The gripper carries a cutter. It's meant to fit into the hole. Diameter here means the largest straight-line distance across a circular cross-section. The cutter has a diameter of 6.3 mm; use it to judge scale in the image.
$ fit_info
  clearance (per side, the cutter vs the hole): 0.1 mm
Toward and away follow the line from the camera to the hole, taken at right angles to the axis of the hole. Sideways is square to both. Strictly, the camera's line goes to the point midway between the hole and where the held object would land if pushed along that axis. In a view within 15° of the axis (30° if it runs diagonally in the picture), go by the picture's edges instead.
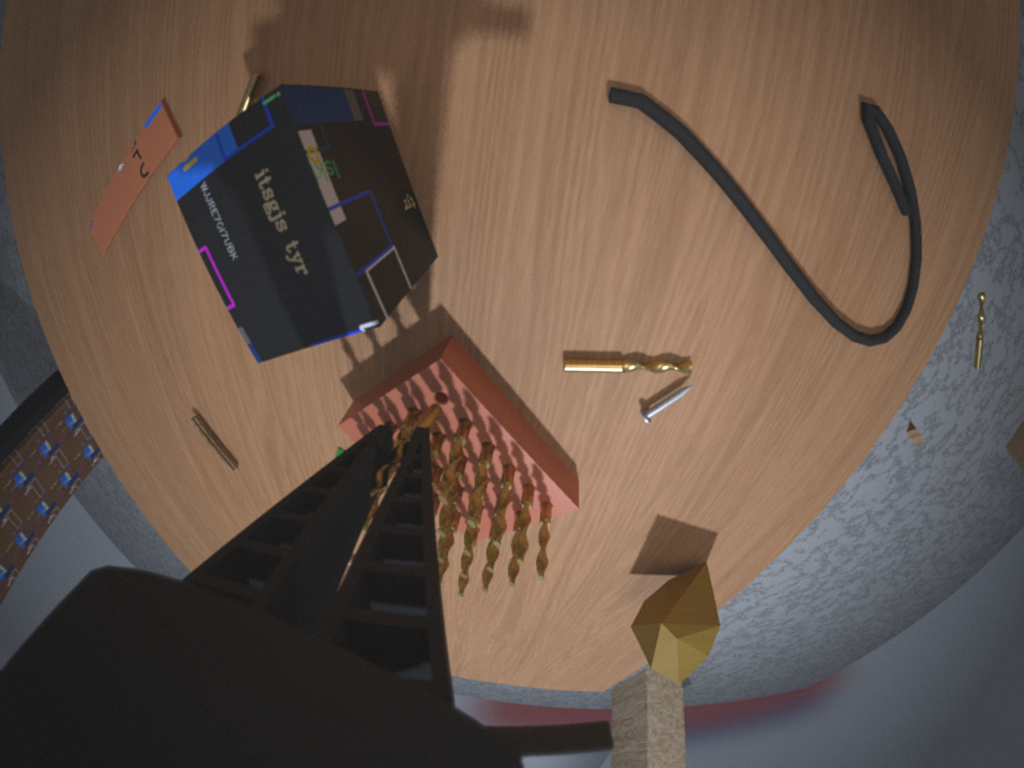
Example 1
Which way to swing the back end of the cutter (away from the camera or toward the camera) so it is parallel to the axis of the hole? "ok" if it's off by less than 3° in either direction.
ok
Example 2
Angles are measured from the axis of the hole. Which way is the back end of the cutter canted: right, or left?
It's canted left.
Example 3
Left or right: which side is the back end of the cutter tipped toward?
Left
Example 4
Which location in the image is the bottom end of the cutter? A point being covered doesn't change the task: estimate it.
(436, 408)
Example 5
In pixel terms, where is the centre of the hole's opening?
(440, 398)
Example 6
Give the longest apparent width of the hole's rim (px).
14 px
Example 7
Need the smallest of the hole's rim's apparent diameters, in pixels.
11 px
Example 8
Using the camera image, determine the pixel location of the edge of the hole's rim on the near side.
(442, 393)
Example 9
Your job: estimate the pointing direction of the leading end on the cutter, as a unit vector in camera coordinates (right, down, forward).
[0.29, -0.48, 0.83]
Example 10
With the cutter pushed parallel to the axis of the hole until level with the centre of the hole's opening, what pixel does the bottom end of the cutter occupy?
(440, 398)
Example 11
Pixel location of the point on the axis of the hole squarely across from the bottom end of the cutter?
(436, 408)
